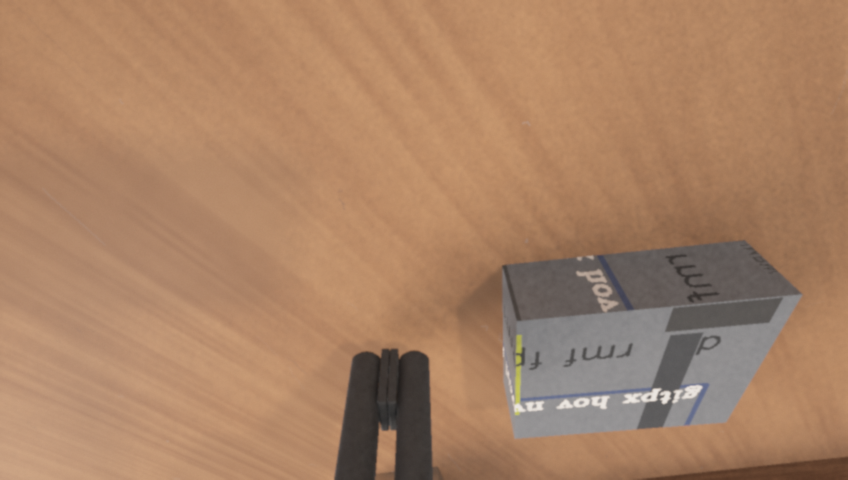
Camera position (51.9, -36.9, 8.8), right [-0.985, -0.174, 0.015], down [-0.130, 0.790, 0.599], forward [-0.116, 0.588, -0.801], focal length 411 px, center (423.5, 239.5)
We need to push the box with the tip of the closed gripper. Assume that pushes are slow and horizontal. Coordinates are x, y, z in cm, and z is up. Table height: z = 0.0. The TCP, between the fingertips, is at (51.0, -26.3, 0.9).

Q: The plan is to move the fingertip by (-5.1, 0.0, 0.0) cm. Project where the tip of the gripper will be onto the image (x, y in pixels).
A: (547, 378)

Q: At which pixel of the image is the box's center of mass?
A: (619, 347)

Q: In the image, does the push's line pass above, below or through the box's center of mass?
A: Below it

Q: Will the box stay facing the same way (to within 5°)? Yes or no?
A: No

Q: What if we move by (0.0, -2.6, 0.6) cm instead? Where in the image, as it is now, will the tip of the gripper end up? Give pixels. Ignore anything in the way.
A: (403, 320)
